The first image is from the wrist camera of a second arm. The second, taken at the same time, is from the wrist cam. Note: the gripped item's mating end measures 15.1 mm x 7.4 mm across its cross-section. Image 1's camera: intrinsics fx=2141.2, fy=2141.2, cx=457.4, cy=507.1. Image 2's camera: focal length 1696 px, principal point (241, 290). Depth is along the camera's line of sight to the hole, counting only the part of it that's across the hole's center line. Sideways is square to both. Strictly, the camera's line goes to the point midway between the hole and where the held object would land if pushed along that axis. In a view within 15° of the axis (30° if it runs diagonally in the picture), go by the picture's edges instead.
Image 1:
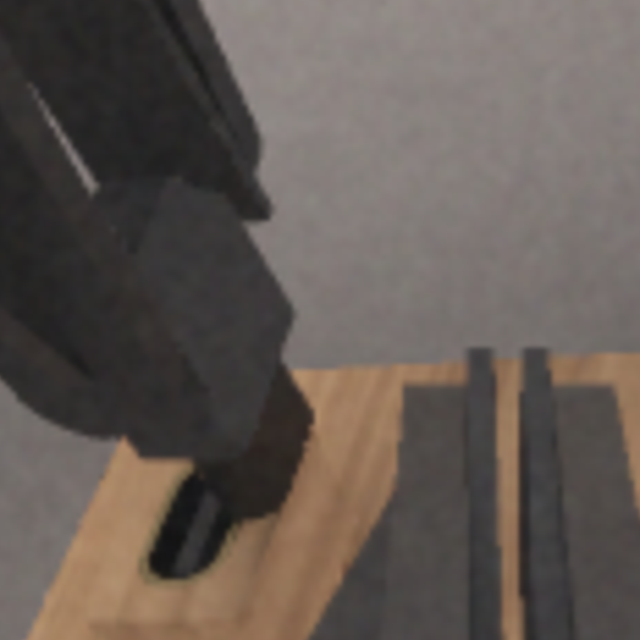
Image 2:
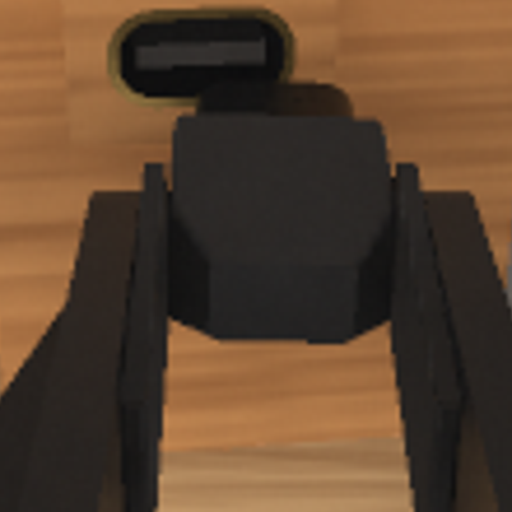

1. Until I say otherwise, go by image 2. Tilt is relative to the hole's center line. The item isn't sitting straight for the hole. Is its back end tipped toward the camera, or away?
Toward

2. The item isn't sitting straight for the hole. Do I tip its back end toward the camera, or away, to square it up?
Away

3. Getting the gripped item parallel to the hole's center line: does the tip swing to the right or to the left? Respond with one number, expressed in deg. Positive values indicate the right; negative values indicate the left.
-6

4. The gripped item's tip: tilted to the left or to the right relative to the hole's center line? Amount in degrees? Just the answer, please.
right, 6 degrees

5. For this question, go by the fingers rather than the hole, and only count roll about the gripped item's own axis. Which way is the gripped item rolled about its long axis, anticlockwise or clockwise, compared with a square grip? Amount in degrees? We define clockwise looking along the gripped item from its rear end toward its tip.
clockwise, 2 degrees

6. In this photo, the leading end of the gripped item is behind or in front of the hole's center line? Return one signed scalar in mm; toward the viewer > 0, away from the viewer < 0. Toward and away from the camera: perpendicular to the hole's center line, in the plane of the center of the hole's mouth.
-7
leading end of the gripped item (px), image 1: (269, 460)
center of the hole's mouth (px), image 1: (199, 519)
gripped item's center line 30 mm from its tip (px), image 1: (132, 255)
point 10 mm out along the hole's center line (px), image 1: (159, 448)
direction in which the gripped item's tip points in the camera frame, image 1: [0.34, 0.59, 0.74]
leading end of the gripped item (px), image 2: (274, 115)
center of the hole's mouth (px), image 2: (201, 57)
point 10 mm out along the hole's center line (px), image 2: (212, 105)
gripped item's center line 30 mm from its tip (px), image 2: (281, 278)
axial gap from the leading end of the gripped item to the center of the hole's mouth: 1 mm
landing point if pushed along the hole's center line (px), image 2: (273, 111)
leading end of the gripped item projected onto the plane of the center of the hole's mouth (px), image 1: (273, 466)

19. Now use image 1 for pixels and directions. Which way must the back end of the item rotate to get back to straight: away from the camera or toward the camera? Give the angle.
Away from the camera, 4°

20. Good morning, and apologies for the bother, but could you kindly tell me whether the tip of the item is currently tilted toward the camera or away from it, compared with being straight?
Away
